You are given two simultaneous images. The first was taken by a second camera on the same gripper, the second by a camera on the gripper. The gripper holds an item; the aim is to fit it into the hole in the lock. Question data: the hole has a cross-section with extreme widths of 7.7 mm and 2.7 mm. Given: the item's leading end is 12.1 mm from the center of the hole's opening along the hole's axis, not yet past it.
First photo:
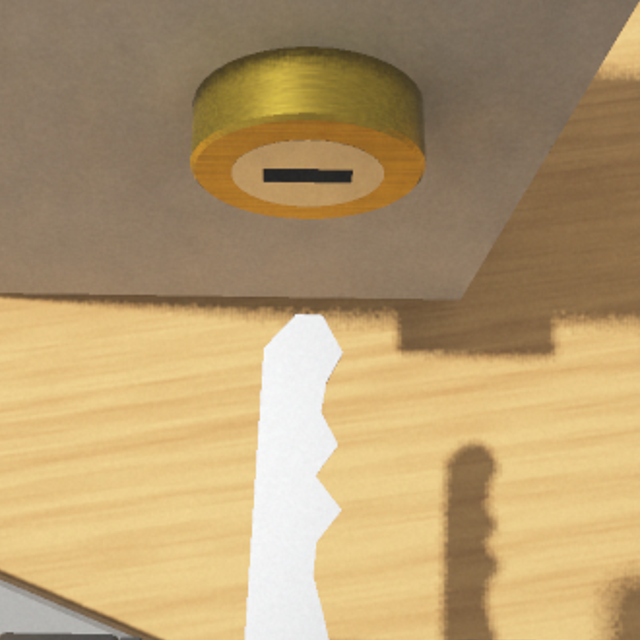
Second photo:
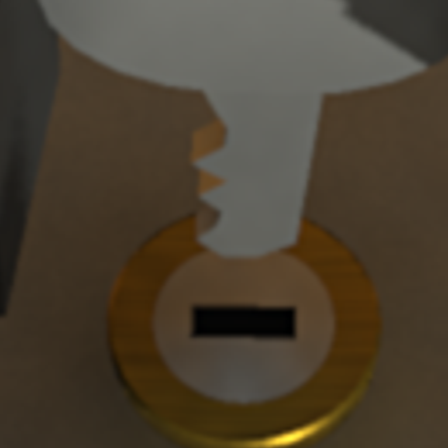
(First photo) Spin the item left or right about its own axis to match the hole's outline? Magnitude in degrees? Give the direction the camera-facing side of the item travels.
0 deg
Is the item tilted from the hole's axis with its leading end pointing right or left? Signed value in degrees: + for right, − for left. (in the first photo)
2
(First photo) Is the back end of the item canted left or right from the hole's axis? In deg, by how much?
left, 2 deg
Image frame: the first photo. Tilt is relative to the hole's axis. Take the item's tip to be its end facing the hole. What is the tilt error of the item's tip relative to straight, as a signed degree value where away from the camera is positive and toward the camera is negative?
-3°
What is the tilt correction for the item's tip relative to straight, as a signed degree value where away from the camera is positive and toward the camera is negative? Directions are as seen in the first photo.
+3°
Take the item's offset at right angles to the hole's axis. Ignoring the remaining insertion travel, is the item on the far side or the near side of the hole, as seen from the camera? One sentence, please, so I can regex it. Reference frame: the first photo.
It is on the far side.
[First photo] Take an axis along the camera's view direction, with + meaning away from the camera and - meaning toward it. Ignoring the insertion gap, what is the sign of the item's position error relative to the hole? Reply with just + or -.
+
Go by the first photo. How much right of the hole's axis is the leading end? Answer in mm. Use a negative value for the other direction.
0.2
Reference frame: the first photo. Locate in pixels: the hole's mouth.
[307, 175]
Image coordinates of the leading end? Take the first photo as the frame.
[309, 318]
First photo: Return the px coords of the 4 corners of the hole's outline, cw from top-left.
[262, 167], [353, 169], [351, 182], [263, 181]
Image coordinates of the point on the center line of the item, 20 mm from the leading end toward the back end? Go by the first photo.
[296, 567]
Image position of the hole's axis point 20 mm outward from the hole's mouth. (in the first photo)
[305, 406]
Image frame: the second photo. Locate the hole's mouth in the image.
[243, 322]
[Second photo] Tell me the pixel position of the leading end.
[239, 243]
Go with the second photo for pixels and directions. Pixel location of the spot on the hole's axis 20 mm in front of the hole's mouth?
[242, 238]
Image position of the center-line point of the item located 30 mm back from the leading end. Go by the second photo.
[259, 32]
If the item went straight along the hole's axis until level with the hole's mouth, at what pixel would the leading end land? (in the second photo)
[240, 292]
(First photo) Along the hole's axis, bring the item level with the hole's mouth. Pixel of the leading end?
[310, 187]
